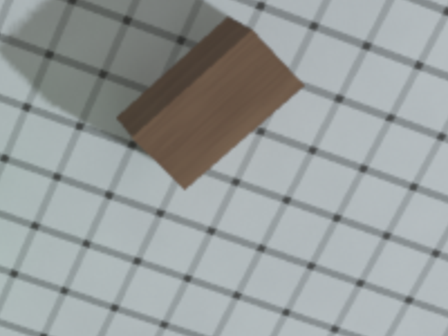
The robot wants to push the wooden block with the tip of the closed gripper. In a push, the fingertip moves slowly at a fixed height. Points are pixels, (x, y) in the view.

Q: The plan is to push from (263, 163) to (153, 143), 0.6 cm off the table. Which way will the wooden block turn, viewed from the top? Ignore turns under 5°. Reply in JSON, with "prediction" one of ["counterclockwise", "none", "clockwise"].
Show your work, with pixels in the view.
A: In the view, it goes mostly left.
The center of mass is at (206, 102).
The push's line passes below the center of mass.
Pushing left, below the center of mass, turns it clockwise.
Answer: {"prediction": "clockwise"}
